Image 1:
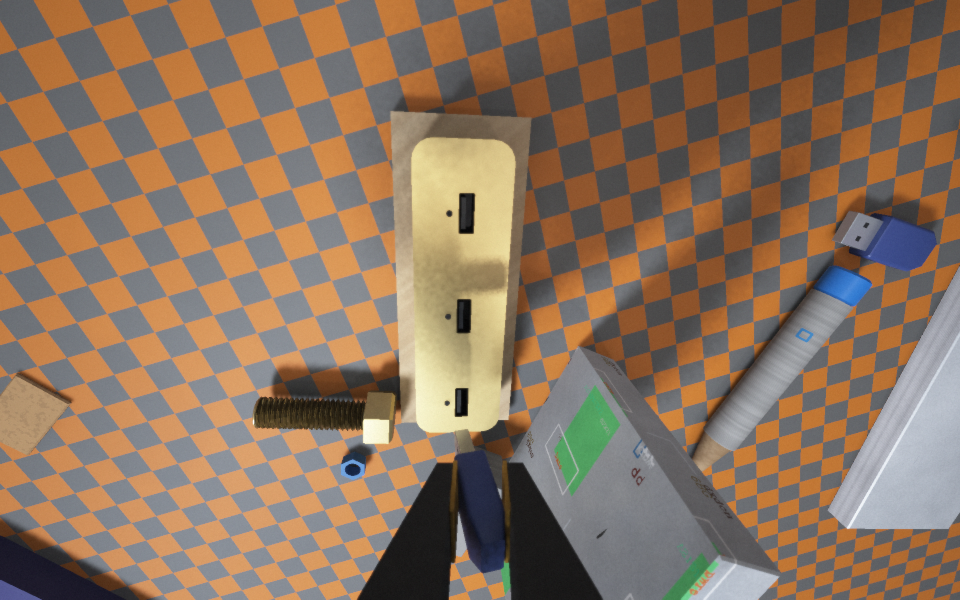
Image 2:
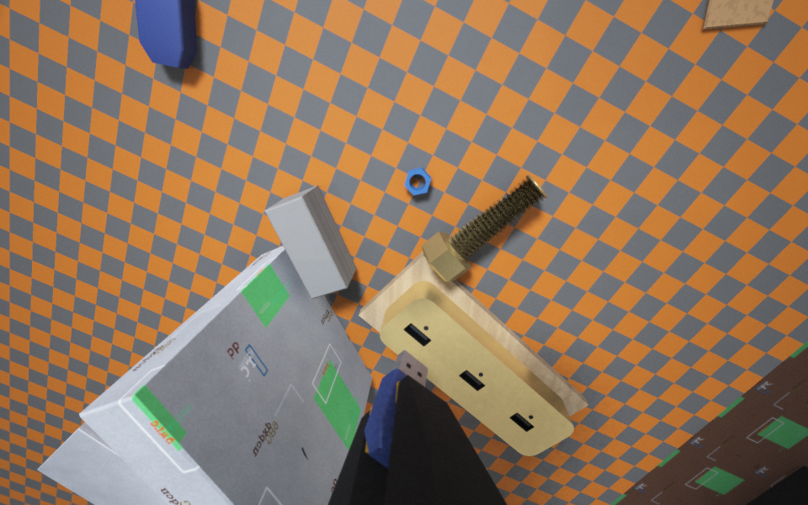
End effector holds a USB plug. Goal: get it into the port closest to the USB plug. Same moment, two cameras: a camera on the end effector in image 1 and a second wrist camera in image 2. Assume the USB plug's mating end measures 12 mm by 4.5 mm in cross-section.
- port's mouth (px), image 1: [461, 402]
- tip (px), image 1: [461, 444]
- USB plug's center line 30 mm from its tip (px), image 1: [484, 525]
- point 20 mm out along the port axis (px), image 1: [465, 439]
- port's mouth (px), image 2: [417, 335]
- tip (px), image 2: [413, 361]
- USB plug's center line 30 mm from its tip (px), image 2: [395, 433]
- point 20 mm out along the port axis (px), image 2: [414, 367]
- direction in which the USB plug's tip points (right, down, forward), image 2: [0.20, -0.45, 0.87]
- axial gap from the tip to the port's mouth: 19.6 mm
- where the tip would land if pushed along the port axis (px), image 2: [415, 330]
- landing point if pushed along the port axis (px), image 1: [458, 407]

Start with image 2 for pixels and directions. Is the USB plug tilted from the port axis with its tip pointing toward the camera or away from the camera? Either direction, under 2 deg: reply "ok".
toward

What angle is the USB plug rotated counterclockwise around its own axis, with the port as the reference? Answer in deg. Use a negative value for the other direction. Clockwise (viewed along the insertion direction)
2

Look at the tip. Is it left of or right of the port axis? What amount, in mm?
left, 0.9 mm

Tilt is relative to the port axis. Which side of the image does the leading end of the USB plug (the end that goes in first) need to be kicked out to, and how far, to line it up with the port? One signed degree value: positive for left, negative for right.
7°

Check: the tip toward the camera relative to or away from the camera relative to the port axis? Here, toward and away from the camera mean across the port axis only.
toward

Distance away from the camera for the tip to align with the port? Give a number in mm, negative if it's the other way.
2.1
